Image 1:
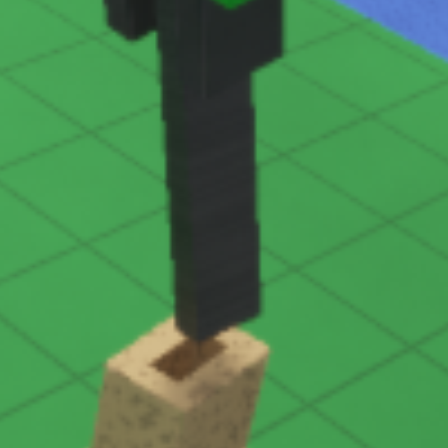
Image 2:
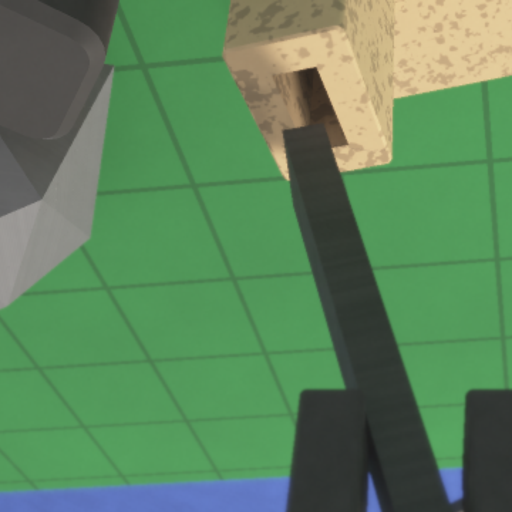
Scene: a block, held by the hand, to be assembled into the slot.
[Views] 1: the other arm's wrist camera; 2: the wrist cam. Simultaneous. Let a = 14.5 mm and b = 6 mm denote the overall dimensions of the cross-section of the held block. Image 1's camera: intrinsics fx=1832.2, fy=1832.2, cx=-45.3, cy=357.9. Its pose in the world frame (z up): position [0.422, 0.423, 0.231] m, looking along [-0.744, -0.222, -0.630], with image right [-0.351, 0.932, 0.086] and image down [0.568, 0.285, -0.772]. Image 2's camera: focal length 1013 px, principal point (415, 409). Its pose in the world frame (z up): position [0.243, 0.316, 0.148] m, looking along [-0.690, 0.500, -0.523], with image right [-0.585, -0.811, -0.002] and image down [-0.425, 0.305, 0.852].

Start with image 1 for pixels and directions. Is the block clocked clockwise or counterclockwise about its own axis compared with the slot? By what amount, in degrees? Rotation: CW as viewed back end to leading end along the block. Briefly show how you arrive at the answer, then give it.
Across its leading end, its midline runs from (191, 339) to (247, 314)
Matched to the slot, that would run from (197, 342) to (240, 312)
So it's rolled about 14° clockwise
Answer: clockwise, 14 degrees
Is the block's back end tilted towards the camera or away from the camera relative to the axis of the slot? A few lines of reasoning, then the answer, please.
If it were straight, the block would be seen about 53° from end-on
It's seen about 62° from end-on
Its back end leans 62 - 53 = 9° away from the camera, so its leading end points towards the camera
Answer: away
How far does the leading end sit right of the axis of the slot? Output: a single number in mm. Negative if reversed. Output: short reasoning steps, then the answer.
Leading end at (219, 326), slot at (189, 355)
Gap along the axis ≈ 5.2 mm
Pushed straight in, it lands at (214, 349)
Its miss has a component of 23.3 px right
Scale that way ≈ 5.72 px/mm
Offset = 23.3 / 5.72 = 4.1 mm
Answer: +4.1
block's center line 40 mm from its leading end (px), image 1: (208, 112)
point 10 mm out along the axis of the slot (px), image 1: (198, 310)
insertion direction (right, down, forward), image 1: [-0.09, 0.77, 0.63]
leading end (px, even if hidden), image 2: (306, 161)
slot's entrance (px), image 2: (311, 111)
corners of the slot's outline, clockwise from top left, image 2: (271, 75), (316, 66), (348, 144), (307, 152)
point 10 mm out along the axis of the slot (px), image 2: (307, 160)
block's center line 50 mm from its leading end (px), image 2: (389, 429)
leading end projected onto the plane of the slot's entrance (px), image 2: (308, 137)
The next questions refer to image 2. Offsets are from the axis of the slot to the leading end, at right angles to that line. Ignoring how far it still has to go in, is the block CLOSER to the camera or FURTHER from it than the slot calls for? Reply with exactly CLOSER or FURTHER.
FURTHER
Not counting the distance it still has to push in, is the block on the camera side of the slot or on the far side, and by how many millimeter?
On the far side, 5.1 mm.
